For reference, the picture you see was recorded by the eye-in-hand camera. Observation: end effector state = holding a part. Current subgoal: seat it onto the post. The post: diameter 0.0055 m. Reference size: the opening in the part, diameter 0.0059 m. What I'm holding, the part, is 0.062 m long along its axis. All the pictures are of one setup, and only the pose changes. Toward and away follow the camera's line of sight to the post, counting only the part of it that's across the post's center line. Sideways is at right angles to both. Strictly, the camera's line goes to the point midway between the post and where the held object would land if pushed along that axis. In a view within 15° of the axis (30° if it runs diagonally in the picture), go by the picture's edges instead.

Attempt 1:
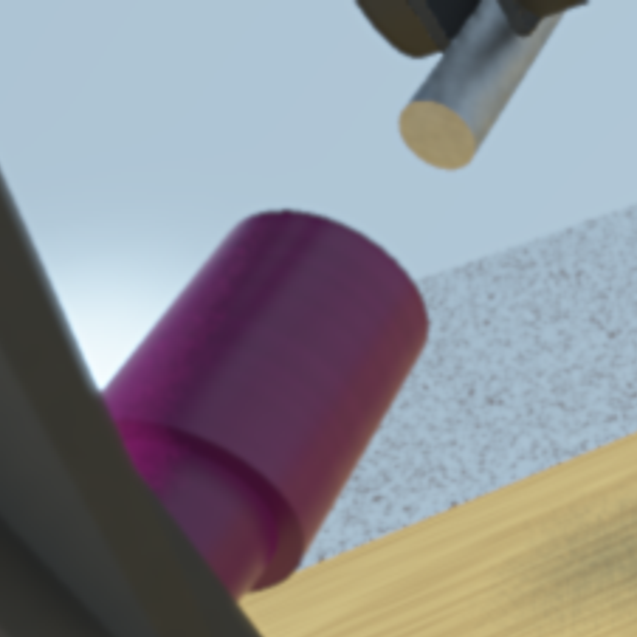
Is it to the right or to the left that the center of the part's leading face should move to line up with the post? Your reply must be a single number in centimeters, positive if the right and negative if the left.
0.00
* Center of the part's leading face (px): (328, 295)

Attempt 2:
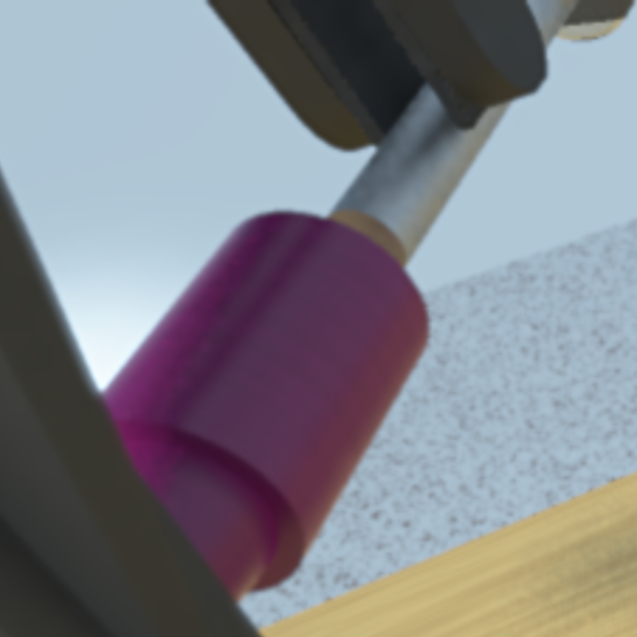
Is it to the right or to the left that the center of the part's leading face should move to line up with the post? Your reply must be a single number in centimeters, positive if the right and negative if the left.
0.00
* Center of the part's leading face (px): (329, 296)

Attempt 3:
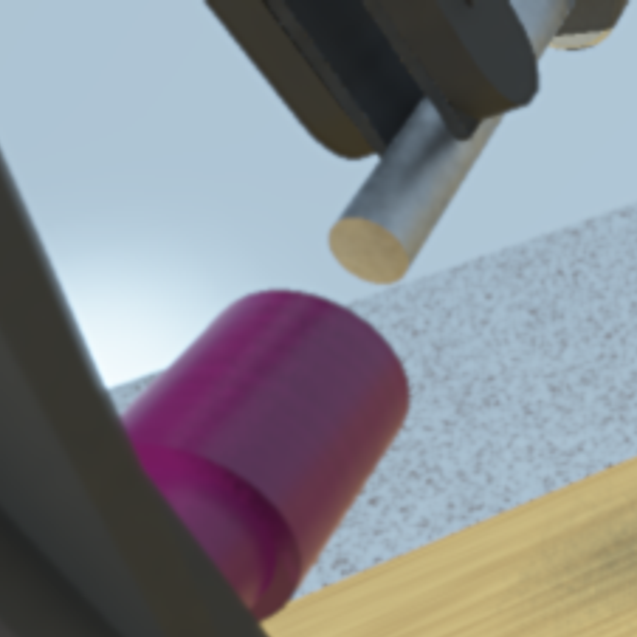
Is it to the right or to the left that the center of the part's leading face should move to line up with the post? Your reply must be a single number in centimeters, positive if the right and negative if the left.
-0.13
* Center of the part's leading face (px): (312, 374)

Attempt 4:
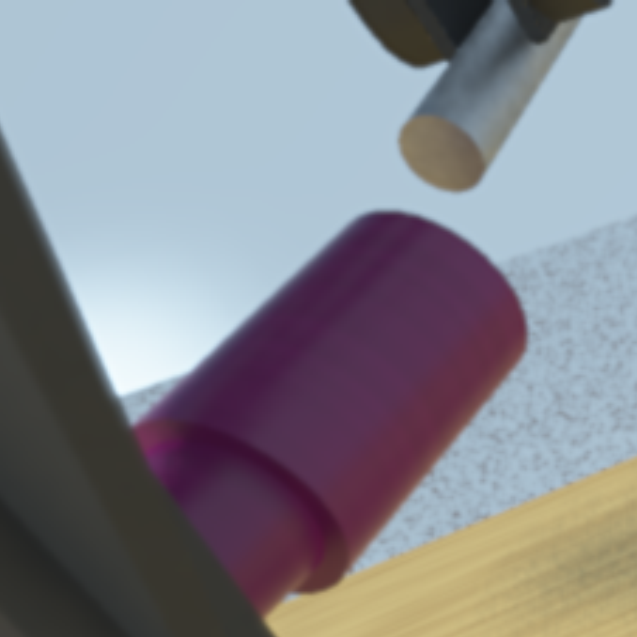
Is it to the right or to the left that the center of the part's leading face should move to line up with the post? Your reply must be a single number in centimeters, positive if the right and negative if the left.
-0.41
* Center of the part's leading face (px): (435, 295)
